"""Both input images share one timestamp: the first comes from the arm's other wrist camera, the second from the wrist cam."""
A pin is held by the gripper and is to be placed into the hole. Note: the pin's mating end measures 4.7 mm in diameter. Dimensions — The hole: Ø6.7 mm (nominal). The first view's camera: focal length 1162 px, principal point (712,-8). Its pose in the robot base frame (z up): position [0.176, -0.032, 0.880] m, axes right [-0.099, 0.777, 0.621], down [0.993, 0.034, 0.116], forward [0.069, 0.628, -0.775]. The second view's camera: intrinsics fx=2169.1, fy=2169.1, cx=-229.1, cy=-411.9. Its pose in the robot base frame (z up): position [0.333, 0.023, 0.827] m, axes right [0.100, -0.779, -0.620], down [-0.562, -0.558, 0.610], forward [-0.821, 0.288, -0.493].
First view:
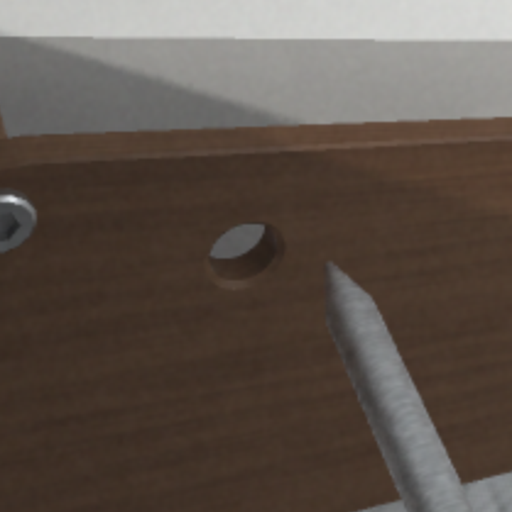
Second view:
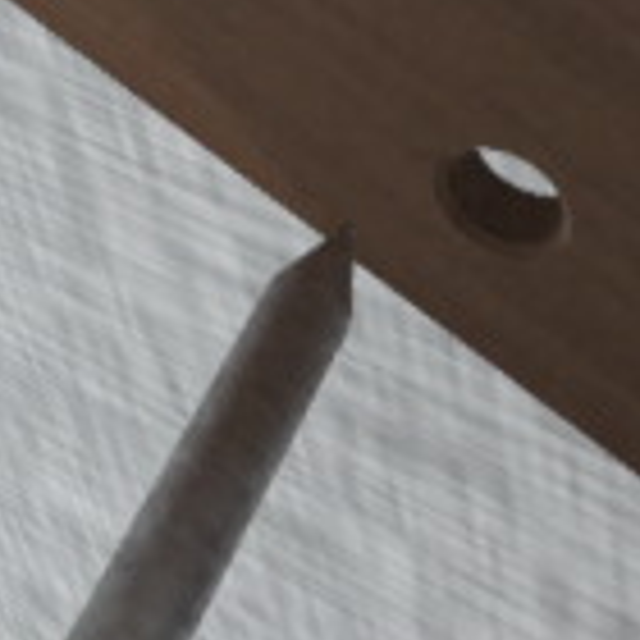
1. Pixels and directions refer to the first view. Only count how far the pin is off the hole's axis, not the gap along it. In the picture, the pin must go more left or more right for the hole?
More left

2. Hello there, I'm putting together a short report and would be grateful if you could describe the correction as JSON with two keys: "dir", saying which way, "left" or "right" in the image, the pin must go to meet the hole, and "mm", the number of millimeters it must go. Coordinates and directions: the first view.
{"dir": "left", "mm": 6.2}
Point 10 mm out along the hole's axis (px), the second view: (436,324)
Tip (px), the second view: (349,229)
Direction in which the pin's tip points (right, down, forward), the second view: [0.52, -0.36, 0.77]
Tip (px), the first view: (328,264)
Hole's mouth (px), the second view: (501,204)
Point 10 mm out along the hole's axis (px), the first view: (275,310)
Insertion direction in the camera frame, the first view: [-0.58, -0.36, 0.73]
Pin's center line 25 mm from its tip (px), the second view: (182,539)
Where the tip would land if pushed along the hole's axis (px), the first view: (307,231)
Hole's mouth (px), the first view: (245,255)

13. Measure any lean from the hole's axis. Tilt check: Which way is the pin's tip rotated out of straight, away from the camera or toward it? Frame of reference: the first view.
The tip is rotated 6° toward the camera.

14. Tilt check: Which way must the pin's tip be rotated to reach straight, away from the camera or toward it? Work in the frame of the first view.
The tip must be rotated 6° away from the camera.
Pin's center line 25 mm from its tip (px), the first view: (413,452)
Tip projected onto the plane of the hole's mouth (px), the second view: (393,156)
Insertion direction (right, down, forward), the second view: [0.58, -0.45, 0.68]

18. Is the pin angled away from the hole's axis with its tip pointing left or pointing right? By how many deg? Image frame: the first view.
Right, 5 degrees

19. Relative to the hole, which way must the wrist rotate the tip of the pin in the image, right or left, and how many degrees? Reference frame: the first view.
Left, 5 degrees

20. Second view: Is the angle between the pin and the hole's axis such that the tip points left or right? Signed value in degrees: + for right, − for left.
-2

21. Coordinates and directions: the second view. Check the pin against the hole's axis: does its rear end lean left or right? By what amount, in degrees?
Right, 2 degrees
